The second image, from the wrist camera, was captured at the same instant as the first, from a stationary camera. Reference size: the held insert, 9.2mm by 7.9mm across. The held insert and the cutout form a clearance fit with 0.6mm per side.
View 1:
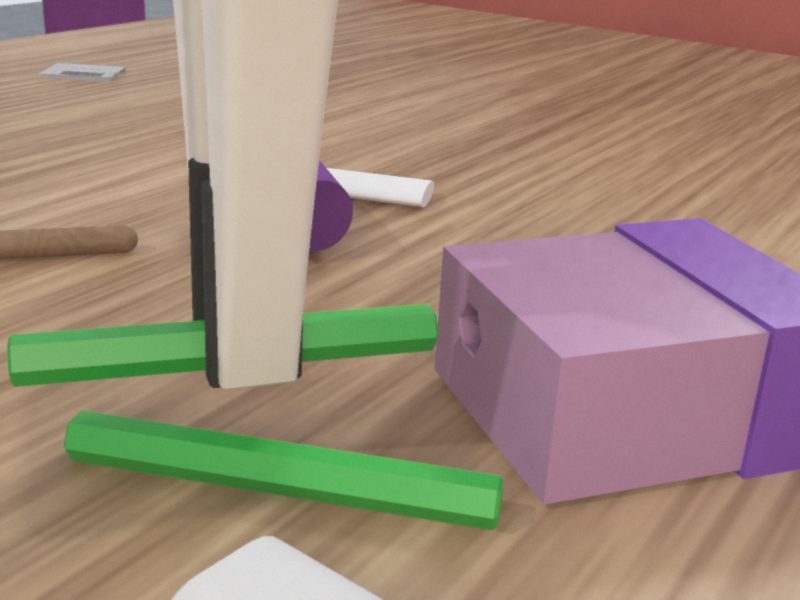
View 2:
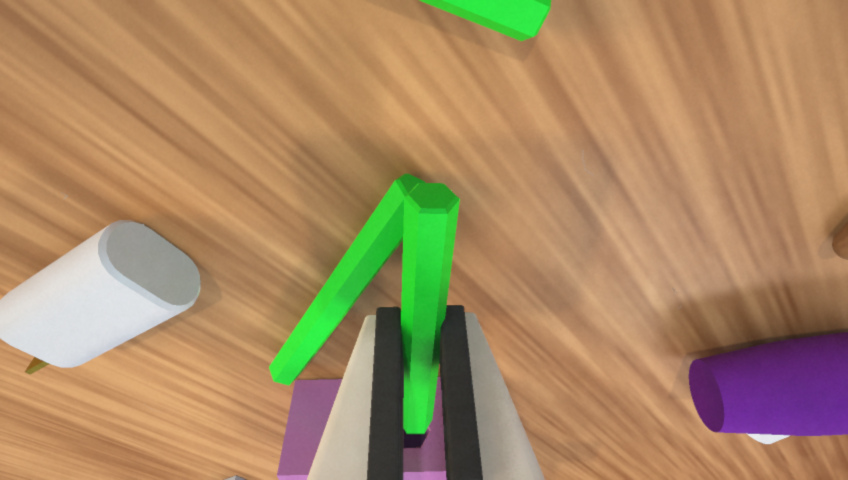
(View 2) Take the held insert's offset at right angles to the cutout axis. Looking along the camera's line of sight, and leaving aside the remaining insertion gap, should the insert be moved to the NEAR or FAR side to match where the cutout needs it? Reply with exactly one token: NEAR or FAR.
FAR

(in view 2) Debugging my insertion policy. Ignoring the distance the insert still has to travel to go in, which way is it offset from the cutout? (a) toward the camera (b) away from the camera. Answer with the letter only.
a

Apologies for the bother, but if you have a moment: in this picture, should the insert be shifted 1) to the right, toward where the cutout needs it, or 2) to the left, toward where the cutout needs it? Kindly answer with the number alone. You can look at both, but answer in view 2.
2

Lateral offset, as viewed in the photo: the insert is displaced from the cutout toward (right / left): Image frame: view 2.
Right

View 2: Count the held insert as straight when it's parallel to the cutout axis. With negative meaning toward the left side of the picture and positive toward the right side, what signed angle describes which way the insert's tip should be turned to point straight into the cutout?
+3.4°

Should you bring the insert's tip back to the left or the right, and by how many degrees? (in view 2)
The right, 3.4°
